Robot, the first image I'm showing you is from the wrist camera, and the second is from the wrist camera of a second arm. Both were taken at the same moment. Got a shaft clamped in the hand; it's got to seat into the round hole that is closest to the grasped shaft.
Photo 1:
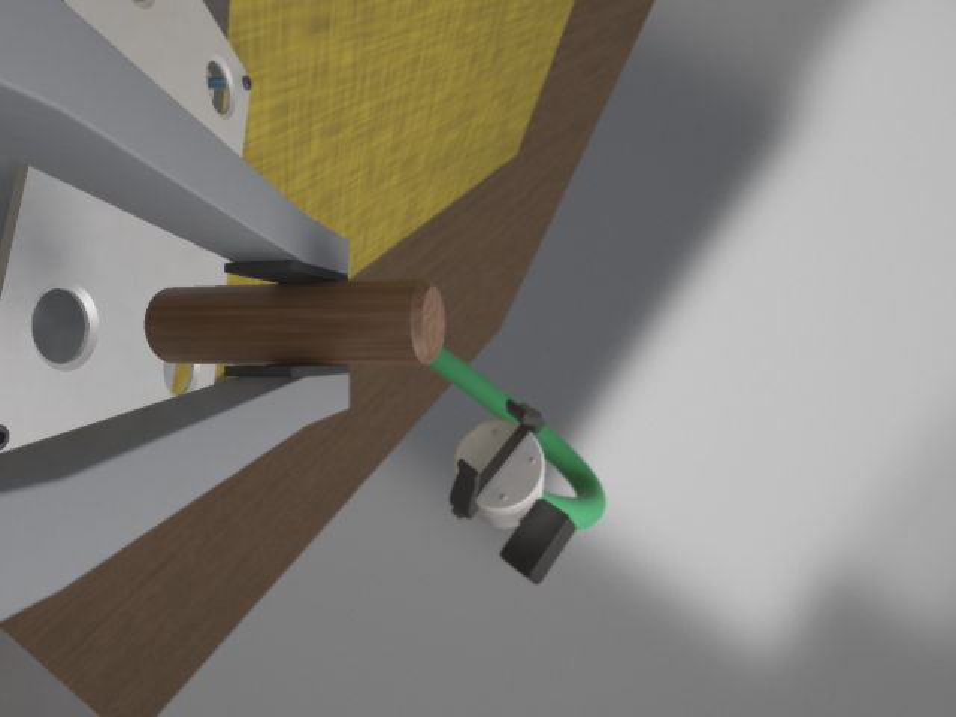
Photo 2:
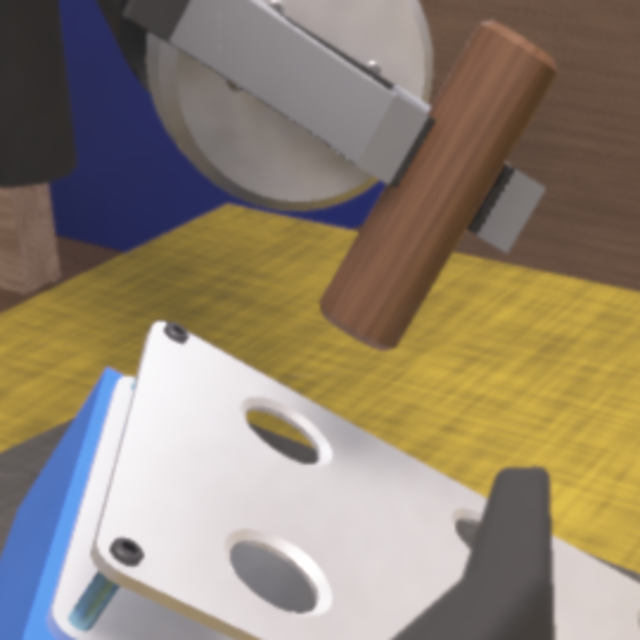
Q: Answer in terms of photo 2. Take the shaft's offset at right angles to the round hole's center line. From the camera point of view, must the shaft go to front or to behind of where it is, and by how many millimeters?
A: To front, 1.9 mm

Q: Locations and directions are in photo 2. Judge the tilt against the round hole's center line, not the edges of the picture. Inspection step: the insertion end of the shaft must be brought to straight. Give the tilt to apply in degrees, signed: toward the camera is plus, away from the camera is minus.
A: -12°

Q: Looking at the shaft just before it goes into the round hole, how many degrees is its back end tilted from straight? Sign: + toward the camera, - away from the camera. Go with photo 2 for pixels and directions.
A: -12°

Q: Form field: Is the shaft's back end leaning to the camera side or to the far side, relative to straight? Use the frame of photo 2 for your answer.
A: The back end leans 12° to the far side.

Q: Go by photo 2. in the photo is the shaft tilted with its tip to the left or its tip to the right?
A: right

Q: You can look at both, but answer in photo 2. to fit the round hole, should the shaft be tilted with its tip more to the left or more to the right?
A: left
